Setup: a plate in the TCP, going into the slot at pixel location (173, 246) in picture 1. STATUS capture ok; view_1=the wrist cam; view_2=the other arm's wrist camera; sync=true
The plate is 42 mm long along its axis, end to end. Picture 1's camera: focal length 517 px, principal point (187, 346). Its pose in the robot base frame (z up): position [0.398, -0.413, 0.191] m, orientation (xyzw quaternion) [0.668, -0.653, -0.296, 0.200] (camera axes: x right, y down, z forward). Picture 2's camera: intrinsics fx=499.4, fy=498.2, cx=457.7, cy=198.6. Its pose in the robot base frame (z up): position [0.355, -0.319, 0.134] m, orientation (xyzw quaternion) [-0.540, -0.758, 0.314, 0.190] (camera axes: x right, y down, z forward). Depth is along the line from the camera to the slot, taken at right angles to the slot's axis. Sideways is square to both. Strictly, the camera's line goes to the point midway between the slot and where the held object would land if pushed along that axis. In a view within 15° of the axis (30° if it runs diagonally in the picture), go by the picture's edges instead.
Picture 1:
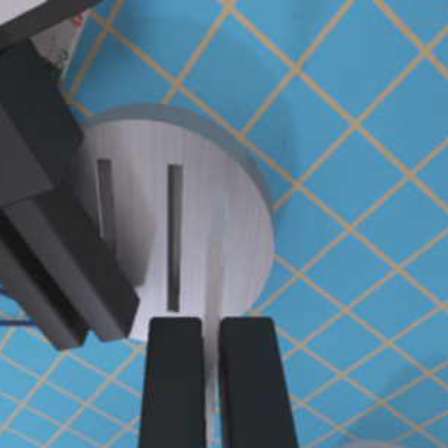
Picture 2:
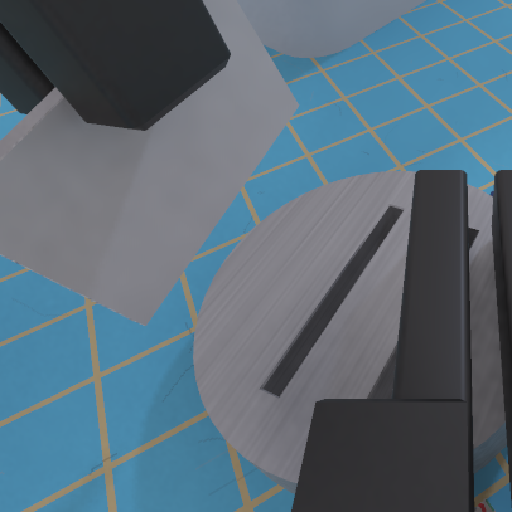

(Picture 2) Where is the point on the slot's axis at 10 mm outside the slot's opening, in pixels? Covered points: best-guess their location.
(333, 265)
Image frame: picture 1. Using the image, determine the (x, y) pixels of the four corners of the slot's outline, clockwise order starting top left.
(167, 164), (181, 166), (178, 312), (167, 311)
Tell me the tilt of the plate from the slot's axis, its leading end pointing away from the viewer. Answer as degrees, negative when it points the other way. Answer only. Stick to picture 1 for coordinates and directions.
11
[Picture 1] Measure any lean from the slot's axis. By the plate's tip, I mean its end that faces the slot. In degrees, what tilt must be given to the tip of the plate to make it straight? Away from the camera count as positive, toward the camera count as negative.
-11°
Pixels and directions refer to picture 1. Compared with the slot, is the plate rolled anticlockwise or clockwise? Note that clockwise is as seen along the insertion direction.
anticlockwise
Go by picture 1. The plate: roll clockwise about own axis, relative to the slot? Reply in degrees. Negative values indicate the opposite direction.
-2
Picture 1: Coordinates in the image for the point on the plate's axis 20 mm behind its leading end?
(214, 316)
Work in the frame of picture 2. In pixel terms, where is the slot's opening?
(342, 286)
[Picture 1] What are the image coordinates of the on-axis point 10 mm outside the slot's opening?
(169, 260)
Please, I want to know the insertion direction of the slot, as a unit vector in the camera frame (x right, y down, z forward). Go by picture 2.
[0.05, 0.68, 0.73]
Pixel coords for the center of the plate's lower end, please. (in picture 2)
(226, 200)
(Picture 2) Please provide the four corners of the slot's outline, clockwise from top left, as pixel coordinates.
(389, 204), (403, 209), (278, 396), (261, 388)
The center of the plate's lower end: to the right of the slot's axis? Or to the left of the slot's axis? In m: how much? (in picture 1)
right, 0.018 m
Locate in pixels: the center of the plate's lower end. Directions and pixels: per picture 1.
(217, 289)
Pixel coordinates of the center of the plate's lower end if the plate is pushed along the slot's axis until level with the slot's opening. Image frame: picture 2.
(272, 280)
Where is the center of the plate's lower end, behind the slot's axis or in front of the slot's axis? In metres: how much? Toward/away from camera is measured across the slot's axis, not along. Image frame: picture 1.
in front, 0.009 m
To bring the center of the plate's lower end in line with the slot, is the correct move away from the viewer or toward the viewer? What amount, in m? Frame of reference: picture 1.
away, 0.009 m
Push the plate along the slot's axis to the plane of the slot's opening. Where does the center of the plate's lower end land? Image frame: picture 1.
(225, 238)
